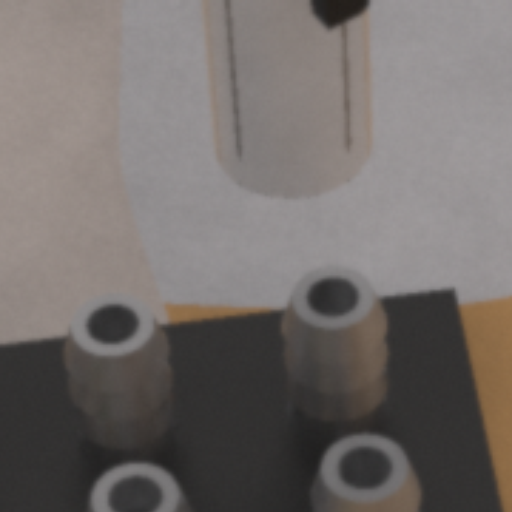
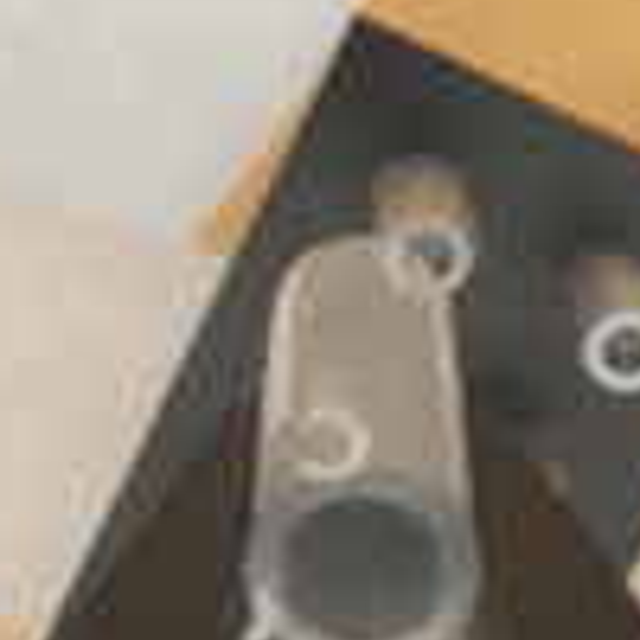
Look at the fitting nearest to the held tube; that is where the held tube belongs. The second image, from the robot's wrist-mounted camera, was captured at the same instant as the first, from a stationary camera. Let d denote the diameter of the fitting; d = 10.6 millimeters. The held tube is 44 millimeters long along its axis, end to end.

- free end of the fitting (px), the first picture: (333, 296)
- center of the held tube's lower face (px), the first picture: (293, 142)
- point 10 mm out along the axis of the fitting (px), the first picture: (329, 227)
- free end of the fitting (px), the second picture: (426, 257)
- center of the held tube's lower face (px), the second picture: (361, 317)
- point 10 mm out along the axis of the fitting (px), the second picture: (430, 295)
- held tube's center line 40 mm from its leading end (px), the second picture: (362, 542)
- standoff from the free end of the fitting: 16 mm
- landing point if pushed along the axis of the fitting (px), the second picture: (361, 254)
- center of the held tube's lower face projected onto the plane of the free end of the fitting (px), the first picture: (300, 257)

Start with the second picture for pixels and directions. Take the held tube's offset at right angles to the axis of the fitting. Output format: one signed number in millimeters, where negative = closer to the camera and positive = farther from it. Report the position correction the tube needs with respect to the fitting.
1

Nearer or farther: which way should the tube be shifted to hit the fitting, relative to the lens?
Farther

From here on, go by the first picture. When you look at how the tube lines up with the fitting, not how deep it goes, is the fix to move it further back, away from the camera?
No

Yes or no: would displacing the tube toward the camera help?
Yes
